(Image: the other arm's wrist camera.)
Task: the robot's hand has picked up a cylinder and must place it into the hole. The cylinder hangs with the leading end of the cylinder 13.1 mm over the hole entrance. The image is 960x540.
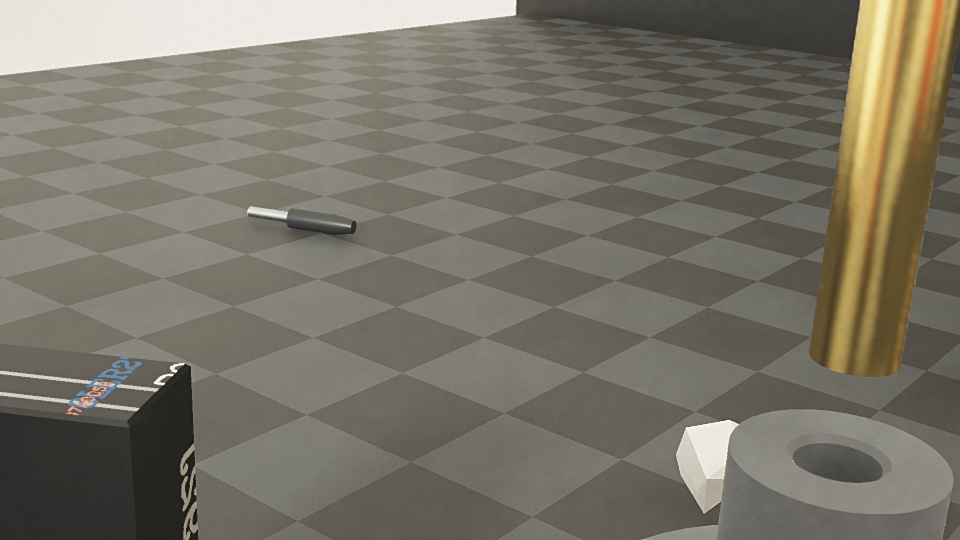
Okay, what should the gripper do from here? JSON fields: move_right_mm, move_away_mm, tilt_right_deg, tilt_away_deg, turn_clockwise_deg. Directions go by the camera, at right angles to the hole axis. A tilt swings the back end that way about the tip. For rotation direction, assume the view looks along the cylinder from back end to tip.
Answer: {"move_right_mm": 0.0, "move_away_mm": 0.0, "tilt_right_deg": 0, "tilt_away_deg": 0, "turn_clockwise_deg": 0}
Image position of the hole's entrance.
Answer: (838, 457)
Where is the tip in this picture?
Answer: (854, 358)
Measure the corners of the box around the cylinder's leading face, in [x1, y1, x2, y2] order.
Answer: [808, 341, 900, 377]
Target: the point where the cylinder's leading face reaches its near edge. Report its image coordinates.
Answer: (851, 375)
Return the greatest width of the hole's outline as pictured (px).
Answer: 92 px
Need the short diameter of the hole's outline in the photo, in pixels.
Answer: 39 px
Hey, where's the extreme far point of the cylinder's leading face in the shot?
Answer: (856, 343)
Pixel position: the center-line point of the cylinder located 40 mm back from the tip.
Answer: (910, 13)
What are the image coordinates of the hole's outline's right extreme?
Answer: (884, 466)
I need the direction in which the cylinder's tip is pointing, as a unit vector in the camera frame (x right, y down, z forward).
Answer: [-0.04, 0.94, 0.33]
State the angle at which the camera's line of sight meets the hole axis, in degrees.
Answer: 64 deg
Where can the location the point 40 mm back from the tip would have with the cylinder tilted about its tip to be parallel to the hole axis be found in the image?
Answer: (909, 13)
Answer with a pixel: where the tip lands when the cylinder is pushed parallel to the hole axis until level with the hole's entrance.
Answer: (838, 457)
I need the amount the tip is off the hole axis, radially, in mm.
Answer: 0 mm
